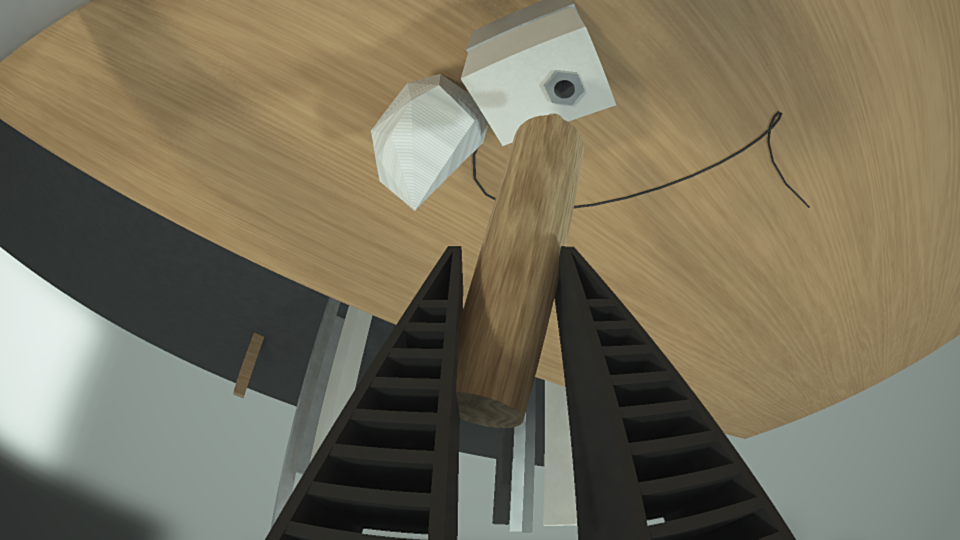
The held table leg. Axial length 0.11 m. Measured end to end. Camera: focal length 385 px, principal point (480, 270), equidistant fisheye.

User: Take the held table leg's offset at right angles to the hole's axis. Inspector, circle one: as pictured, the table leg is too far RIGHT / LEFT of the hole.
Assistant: Left

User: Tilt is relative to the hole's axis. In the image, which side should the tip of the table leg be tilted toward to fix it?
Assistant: Left

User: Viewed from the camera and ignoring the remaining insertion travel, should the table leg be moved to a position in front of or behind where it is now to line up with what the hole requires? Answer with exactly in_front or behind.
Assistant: in_front

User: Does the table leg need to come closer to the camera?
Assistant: Yes.

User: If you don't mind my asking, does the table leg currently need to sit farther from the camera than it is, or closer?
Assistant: closer

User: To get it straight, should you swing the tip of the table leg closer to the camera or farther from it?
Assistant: closer
